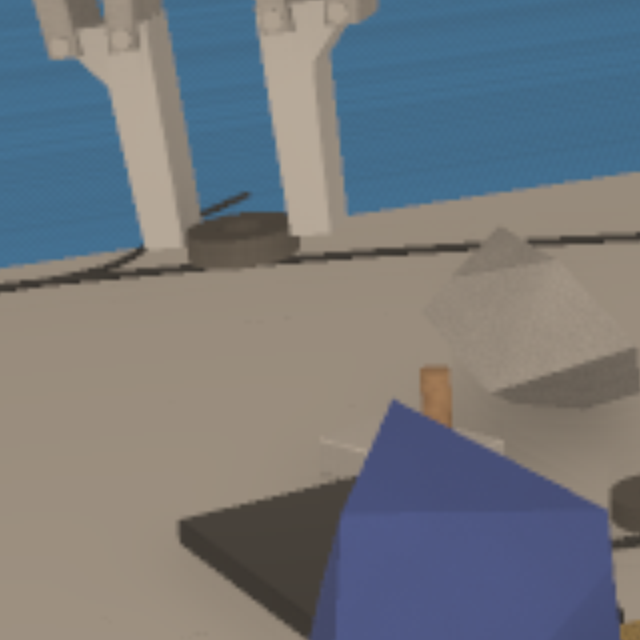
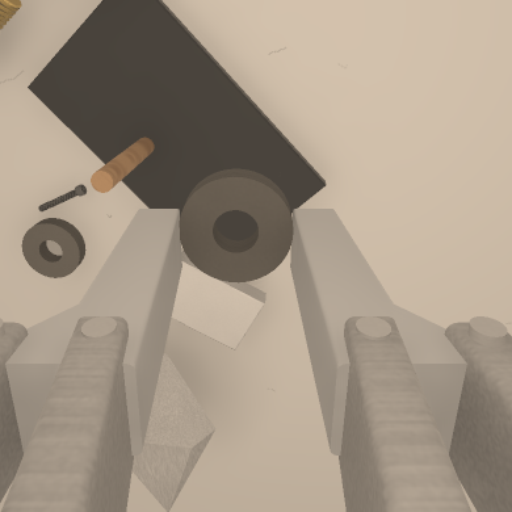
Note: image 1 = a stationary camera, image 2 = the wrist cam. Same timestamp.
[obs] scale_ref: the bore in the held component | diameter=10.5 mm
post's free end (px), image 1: (435,369)
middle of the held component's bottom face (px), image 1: (244,254)
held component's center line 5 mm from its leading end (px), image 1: (241,233)
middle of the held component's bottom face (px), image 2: (237,220)
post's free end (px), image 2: (101,181)
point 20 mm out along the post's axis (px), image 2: (73,204)
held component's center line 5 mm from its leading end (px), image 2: (236,228)
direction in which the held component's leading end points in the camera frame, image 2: [0.05, -0.33, 0.94]
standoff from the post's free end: 2.68 cm
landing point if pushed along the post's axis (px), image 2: (246,186)
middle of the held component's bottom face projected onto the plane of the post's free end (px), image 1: (252,364)
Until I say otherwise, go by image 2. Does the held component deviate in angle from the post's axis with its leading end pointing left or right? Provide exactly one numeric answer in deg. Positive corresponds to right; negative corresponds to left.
-3.4
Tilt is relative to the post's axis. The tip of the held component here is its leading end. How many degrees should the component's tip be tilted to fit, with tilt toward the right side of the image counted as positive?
3.4°
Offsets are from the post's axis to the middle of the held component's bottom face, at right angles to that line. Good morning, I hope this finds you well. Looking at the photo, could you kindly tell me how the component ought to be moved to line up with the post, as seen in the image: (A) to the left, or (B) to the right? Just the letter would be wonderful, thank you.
A
